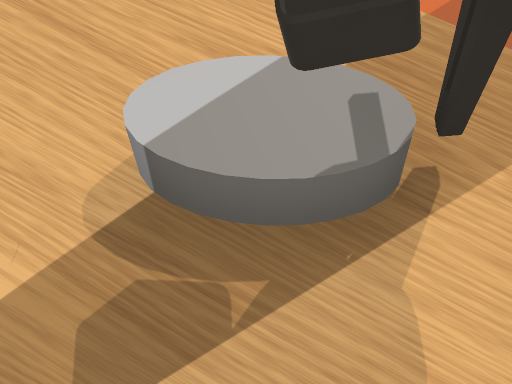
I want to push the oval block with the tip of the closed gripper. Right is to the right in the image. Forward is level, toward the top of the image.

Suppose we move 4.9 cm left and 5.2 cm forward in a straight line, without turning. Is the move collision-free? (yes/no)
yes
